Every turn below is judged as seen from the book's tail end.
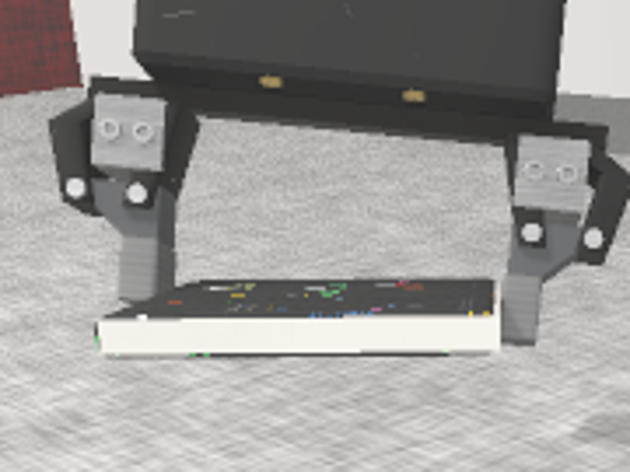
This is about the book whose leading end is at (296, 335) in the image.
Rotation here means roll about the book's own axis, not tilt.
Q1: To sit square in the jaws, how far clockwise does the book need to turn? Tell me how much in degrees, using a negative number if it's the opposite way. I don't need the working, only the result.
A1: -6
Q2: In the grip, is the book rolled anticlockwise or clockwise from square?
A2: Clockwise
